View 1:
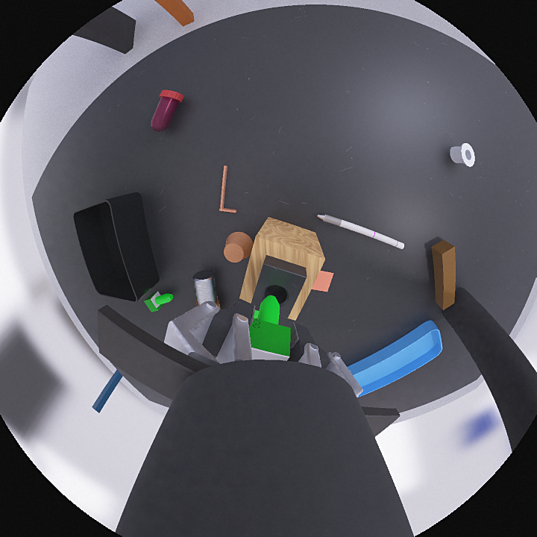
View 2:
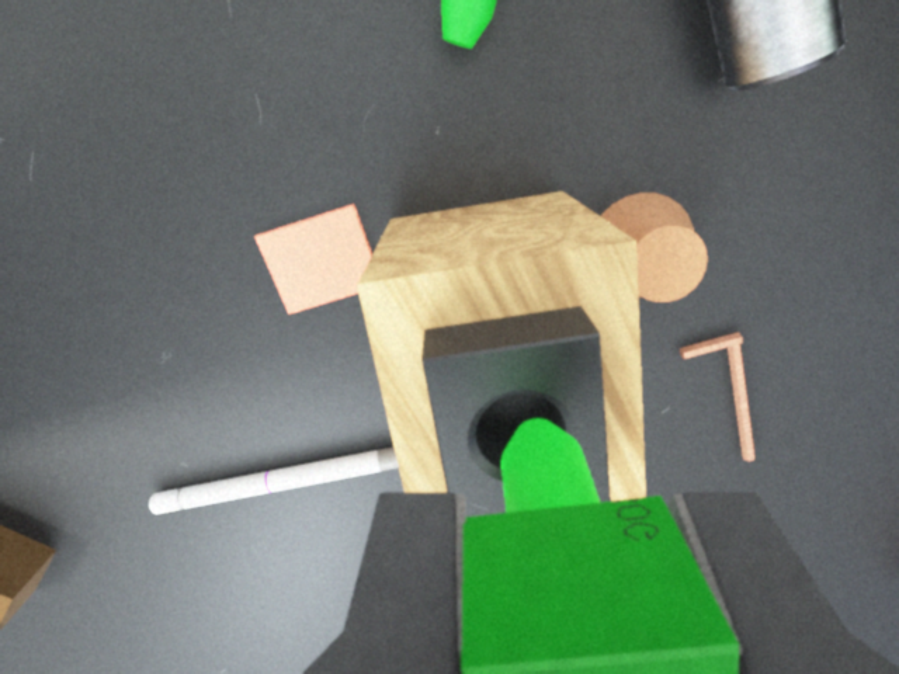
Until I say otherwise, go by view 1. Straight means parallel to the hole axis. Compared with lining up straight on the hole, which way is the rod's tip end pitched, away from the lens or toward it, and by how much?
Toward the lens, 1.8°

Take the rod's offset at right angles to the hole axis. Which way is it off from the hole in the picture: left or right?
Left

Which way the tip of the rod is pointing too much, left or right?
It points too much to the left.

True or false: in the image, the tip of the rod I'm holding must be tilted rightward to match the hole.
True

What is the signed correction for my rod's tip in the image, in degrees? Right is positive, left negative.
1.6°

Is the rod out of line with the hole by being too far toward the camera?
No
